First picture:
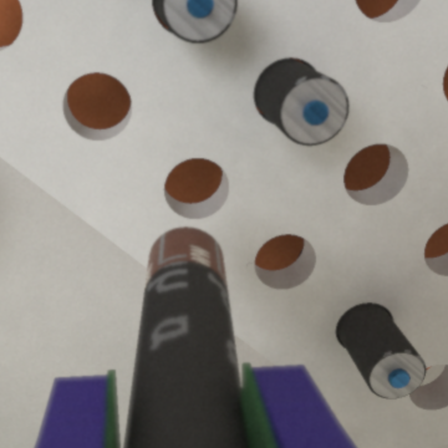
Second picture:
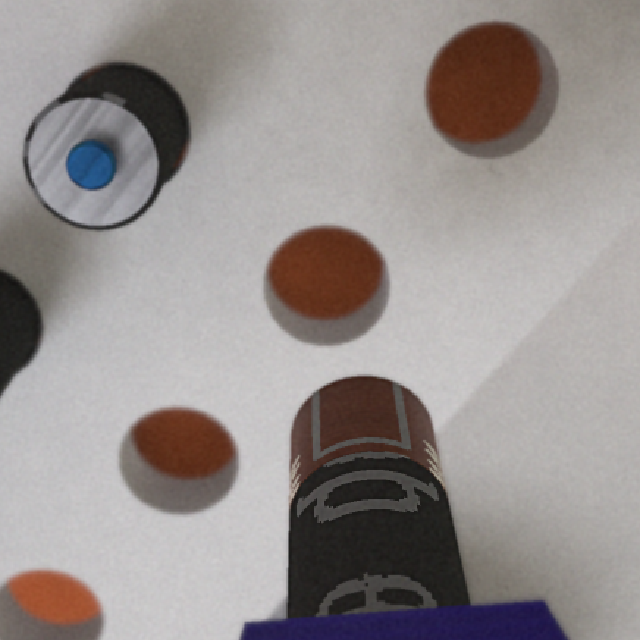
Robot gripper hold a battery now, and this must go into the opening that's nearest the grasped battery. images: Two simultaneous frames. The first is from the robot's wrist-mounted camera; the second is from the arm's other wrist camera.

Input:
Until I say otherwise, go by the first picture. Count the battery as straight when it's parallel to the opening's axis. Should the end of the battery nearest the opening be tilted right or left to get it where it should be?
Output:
left
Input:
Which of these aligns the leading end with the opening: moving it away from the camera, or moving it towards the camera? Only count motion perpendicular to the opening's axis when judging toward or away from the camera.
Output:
towards
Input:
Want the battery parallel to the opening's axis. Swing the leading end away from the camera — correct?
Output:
no
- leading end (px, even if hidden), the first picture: (186, 259)
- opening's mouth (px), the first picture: (196, 189)
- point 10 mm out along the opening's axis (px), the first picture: (203, 210)
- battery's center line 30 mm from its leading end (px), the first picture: (186, 409)
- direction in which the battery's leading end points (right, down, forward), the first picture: [0.06, -0.34, 0.94]
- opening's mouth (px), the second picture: (326, 287)
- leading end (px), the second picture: (361, 436)
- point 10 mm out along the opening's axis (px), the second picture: (329, 323)
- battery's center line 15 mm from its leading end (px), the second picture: (374, 563)
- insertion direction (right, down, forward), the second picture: [-0.03, -0.35, 0.94]
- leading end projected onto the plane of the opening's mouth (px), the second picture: (348, 328)
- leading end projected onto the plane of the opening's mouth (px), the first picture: (173, 199)
